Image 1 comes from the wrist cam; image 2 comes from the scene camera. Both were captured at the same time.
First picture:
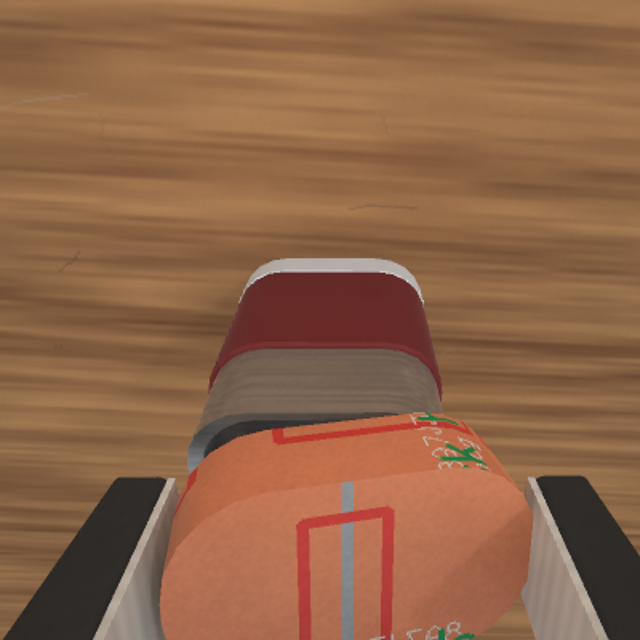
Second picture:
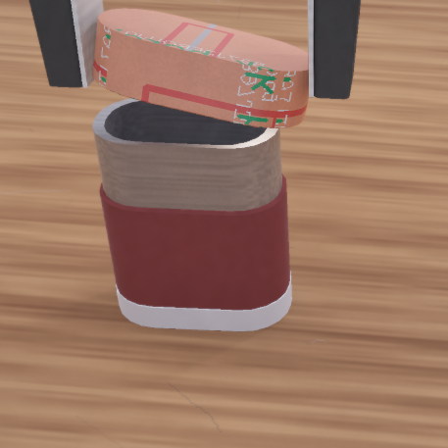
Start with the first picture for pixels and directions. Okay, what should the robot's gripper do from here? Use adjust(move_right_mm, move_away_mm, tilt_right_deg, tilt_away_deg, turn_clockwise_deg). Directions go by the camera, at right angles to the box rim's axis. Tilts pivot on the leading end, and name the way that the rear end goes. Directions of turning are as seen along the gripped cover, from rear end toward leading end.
adjust(-3.9, 0.3, -11, 12, -1)

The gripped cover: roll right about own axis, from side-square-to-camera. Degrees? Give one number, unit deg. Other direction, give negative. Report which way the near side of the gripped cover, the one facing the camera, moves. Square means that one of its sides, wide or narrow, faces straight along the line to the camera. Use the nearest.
11.7

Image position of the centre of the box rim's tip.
[320, 469]

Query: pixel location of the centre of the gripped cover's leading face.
[343, 505]

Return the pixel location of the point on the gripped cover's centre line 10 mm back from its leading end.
[356, 559]

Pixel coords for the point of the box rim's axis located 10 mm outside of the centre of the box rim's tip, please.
[316, 524]

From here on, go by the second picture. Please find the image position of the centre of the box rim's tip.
[187, 121]

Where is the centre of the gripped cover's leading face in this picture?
[201, 95]

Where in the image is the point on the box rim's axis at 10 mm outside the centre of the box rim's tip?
[183, 82]

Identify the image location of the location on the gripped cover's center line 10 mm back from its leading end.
[207, 52]

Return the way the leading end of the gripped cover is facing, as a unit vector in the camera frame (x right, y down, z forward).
[-0.23, 0.87, 0.44]

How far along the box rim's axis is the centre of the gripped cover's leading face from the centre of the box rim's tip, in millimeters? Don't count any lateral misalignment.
6.9 mm

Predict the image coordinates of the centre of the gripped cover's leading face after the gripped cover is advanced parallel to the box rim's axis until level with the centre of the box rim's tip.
[203, 122]

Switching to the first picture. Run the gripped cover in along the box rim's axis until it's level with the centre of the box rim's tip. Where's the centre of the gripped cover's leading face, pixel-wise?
[344, 468]

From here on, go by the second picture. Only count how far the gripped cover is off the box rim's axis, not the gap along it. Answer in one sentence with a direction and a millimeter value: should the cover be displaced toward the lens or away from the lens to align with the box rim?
It should be displaced 0.8 mm away from the lens.
